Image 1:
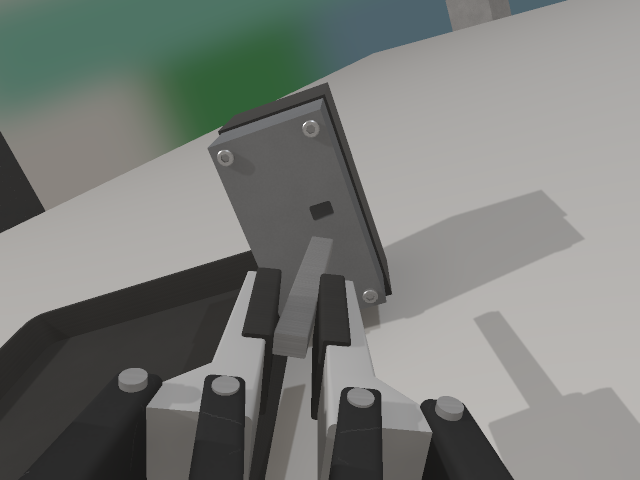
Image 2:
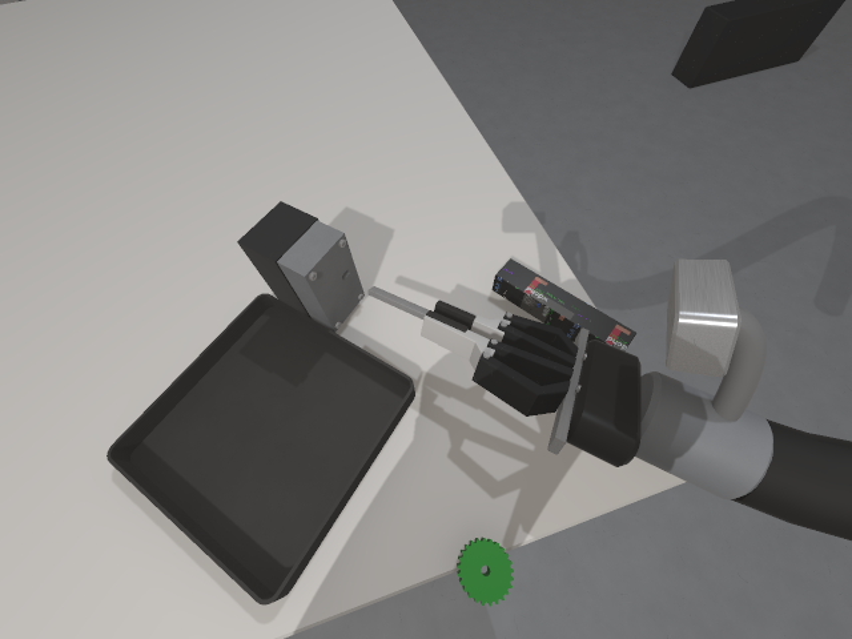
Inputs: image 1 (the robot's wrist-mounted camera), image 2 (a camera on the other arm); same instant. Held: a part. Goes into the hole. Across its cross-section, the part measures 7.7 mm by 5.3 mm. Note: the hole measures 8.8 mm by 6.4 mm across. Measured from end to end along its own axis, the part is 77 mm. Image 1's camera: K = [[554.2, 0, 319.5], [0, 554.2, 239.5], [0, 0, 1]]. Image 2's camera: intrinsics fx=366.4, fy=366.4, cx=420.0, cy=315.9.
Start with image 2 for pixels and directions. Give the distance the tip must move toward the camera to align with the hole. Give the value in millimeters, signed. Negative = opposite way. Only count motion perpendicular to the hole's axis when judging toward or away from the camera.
3.3

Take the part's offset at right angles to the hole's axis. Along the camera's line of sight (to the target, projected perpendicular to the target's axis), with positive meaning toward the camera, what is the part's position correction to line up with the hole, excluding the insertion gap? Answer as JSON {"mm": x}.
{"mm": 3.3}

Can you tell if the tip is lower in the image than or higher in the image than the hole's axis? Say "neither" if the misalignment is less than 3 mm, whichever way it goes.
neither

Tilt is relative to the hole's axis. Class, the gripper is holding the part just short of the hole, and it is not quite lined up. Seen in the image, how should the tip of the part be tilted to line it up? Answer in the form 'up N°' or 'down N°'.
up 3°

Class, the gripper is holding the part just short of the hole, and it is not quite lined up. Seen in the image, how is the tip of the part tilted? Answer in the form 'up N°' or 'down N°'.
down 3°

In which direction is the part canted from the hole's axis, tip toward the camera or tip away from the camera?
away

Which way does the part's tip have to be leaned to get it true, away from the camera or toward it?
Toward

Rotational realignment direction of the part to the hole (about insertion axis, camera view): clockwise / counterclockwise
counterclockwise

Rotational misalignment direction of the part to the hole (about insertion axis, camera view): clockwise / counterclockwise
clockwise

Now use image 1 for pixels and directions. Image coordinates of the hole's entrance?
(321, 210)

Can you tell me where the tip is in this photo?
(321, 244)

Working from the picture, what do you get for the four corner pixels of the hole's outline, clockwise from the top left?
(308, 206), (329, 200), (334, 214), (313, 221)

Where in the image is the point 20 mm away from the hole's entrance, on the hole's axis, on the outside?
(319, 229)

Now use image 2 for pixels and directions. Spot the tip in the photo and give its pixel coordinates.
(371, 290)

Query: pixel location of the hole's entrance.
(345, 275)

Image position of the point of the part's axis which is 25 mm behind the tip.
(396, 301)

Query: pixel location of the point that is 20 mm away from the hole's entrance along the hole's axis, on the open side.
(365, 285)

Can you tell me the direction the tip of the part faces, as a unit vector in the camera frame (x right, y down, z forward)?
[-0.83, -0.38, 0.40]

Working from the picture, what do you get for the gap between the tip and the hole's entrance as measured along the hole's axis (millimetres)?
25.1

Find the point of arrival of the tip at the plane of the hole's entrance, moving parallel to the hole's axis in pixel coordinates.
(346, 277)

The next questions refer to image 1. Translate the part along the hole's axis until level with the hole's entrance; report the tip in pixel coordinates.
(324, 219)

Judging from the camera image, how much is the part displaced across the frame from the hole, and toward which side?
1.4 mm toward the right

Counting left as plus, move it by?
1.4 mm

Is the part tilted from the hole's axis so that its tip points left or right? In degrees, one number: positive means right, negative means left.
4

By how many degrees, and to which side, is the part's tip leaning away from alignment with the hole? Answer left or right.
4 degrees, right
